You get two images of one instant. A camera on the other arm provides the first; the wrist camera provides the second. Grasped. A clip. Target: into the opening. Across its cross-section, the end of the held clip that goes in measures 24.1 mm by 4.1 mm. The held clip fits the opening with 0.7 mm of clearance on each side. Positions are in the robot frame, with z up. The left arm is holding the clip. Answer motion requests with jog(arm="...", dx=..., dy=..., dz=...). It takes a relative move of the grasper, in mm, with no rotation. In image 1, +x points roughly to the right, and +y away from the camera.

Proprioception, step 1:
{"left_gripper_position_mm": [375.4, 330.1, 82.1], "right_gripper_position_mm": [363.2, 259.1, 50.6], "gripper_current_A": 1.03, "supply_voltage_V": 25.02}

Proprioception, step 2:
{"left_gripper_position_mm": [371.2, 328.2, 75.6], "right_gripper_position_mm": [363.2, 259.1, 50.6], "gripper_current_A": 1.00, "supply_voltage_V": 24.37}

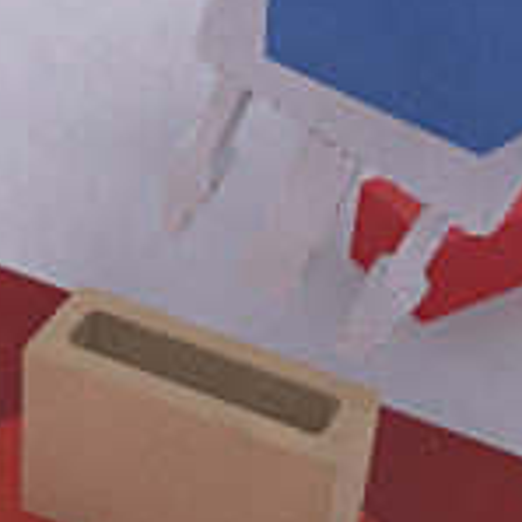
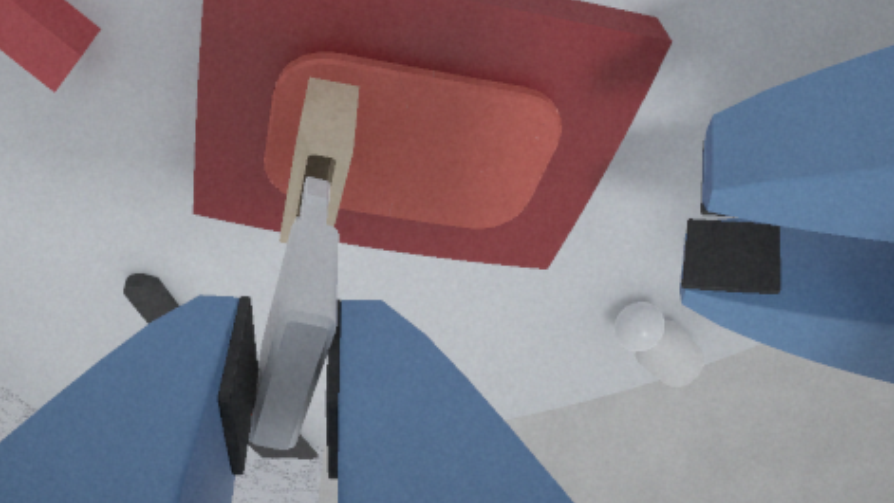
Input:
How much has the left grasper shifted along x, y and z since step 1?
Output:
[-4.2, -1.9, -6.5]

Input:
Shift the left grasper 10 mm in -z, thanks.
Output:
jog(arm="left", dx=0.0, dy=0.0, dz=-10.0)

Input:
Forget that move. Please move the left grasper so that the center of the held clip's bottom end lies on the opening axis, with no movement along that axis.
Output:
jog(arm="left", dx=-4.8, dy=0.4, dz=0.0)
